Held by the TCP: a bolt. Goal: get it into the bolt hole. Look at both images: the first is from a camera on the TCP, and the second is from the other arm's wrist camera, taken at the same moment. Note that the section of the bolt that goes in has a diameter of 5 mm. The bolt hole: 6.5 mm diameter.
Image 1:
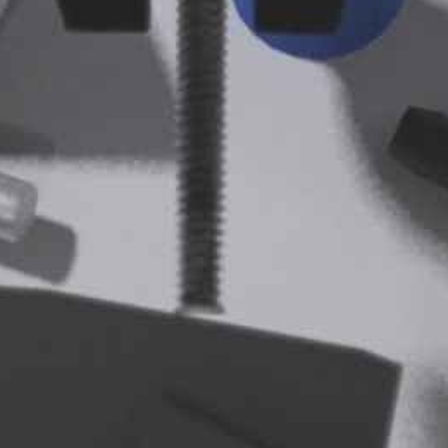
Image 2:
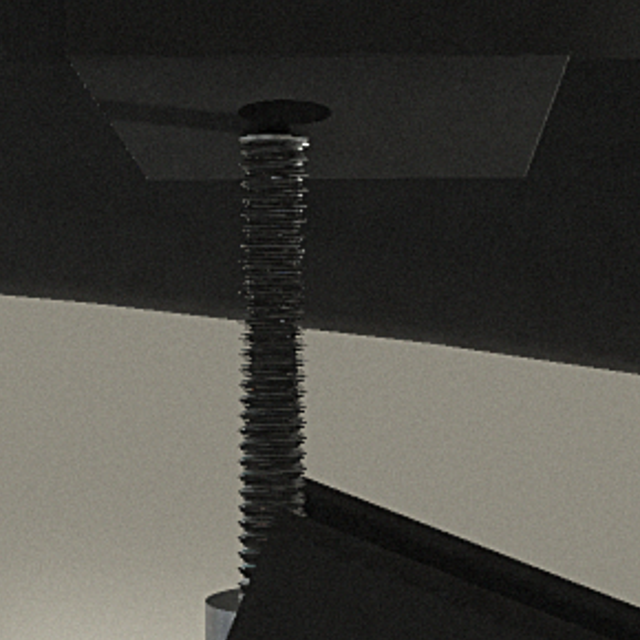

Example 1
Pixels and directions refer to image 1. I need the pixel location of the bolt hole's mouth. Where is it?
(241, 328)
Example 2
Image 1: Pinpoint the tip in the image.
(199, 313)
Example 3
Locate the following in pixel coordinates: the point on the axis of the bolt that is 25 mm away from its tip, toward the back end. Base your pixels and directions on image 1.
(201, 41)
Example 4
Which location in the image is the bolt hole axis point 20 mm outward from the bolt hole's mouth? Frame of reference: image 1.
(282, 111)
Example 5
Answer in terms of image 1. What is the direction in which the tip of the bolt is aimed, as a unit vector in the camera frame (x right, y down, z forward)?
[-0.01, 1.00, -0.03]
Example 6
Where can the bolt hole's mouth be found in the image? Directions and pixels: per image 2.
(285, 112)
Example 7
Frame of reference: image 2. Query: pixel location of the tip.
(273, 135)
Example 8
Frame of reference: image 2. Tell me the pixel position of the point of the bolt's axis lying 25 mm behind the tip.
(272, 487)
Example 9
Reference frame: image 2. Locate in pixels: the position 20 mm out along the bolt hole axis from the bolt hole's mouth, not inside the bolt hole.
(285, 405)
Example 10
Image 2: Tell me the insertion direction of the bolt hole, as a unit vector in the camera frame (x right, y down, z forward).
[-0.01, -0.99, 0.14]
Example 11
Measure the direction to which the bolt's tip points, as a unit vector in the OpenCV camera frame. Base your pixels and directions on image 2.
[0.01, -1.00, -0.04]
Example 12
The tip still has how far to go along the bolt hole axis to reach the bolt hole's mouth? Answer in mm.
1 mm
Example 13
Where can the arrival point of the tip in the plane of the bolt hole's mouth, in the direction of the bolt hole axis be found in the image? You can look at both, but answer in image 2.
(273, 128)
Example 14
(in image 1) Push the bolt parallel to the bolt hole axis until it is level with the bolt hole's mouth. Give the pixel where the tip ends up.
(198, 319)
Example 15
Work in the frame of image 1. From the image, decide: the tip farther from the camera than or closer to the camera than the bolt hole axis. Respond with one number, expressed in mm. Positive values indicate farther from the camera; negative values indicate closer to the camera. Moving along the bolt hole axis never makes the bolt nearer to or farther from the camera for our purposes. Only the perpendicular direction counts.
1
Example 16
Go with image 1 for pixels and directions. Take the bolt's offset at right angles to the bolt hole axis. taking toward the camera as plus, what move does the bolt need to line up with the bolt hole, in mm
+1 mm
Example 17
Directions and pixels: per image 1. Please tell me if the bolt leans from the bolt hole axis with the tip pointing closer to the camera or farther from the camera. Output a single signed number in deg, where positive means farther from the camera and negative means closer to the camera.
-1
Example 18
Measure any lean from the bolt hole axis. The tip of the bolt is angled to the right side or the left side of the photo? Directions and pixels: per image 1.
It is angled to the right side.
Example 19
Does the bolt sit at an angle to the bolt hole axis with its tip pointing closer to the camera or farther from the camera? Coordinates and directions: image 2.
Closer
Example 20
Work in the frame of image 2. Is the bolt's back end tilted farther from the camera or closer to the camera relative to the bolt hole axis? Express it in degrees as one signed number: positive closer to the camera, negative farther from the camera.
-10
